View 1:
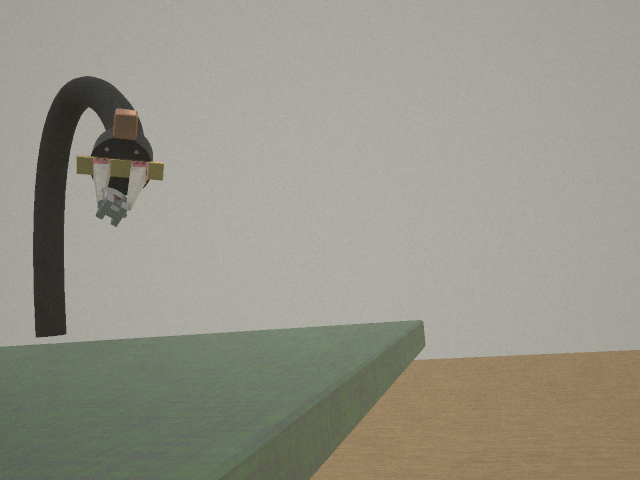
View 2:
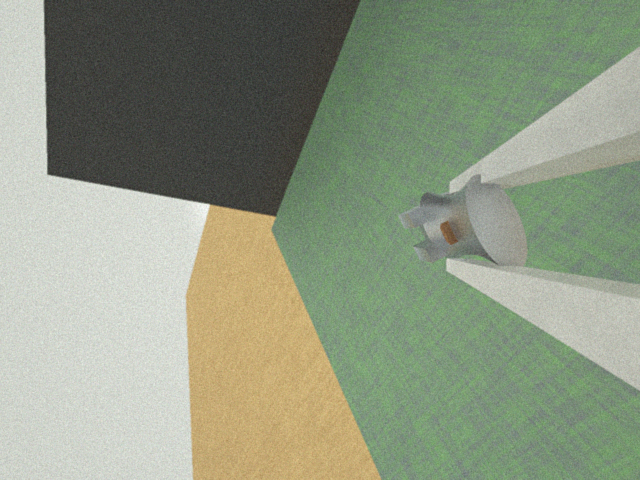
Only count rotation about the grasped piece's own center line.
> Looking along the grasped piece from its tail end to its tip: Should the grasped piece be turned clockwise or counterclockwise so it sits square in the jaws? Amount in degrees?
Clockwise, 28 degrees
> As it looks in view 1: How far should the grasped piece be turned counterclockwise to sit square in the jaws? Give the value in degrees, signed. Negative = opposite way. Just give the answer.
28
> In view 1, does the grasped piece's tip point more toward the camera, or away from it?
Toward
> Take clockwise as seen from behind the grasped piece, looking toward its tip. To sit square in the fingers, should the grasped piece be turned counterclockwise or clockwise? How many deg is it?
Clockwise, 28 degrees
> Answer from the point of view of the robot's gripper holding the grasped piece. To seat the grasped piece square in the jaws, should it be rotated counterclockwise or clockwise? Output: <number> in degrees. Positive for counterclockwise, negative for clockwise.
-28
